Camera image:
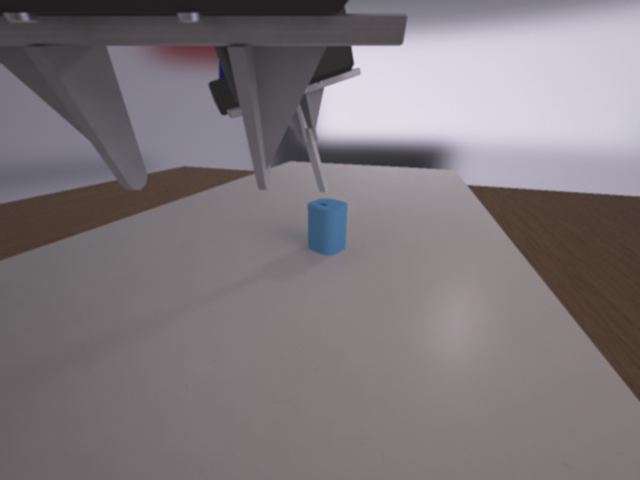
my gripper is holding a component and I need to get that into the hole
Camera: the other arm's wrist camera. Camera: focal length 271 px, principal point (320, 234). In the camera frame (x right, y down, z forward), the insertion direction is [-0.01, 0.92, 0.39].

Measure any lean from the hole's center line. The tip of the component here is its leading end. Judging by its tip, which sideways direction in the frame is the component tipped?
Right

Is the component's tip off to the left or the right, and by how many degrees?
The right, 15°

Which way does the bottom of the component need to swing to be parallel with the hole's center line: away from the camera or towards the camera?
Towards

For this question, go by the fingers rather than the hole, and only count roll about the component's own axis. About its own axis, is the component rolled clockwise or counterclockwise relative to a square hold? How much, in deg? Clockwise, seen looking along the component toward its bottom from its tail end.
Unclear from this view: somewhere between 15° counterclockwise and 67° counterclockwise. I'd look again from closer, or from another side.

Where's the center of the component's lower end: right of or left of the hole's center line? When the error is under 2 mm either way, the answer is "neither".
neither

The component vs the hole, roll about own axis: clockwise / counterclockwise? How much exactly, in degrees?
Unclear from this view: probably between 24° clockwise and 29° counterclockwise. I'd look again from closer, or from another side.

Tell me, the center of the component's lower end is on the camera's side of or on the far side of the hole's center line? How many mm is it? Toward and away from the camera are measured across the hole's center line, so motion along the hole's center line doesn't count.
Can't tell exactly from this view: probably between 0.0 mm and 16.0 mm to the far side. I'd look again from closer, or from another side.
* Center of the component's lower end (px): (323, 191)
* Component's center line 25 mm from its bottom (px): (317, 169)
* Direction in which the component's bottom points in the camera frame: [0.26, 0.81, 0.52]
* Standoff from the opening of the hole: 12.6 mm
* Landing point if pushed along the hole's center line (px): (323, 202)
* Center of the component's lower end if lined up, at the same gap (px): (323, 192)
